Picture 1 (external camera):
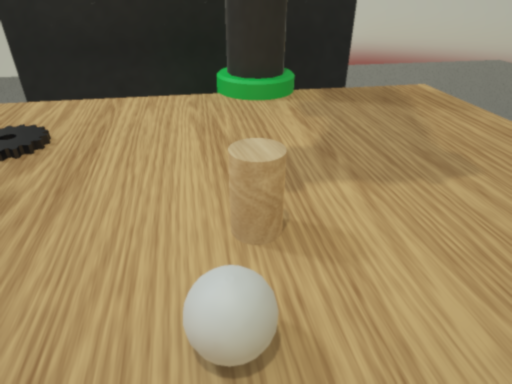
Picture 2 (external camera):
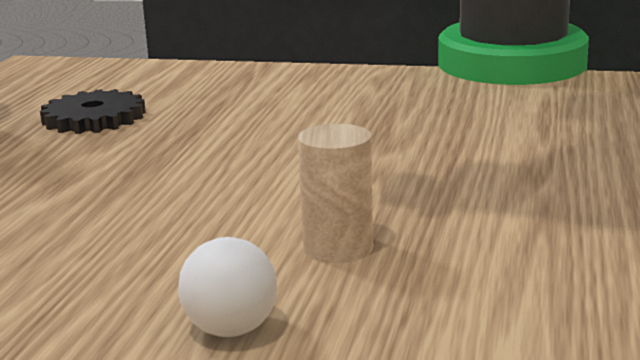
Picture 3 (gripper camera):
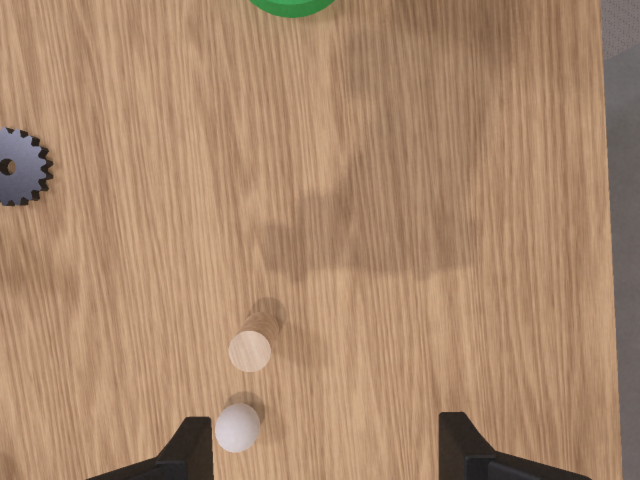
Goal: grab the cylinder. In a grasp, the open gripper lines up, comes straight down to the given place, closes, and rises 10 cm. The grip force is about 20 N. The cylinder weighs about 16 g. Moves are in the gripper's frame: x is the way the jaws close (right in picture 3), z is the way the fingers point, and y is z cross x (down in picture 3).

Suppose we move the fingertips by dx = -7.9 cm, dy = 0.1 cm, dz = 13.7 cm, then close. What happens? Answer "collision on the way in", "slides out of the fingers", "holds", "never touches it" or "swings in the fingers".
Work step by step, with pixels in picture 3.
Open fingertips: (157, 331) and (264, 329)
Their height above the table: 2.1 cm
Way in: a finger hits the cylinder at (261, 360).
Answer: collision on the way in

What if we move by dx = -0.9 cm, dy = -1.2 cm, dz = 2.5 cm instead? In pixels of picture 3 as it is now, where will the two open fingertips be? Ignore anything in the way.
(207, 384) and (395, 381)

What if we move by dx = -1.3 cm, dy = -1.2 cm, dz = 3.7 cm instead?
(205, 372) and (380, 369)

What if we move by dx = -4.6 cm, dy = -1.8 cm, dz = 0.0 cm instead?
(72, 405) and (298, 401)

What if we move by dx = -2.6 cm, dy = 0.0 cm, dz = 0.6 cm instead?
(145, 444) and (359, 440)
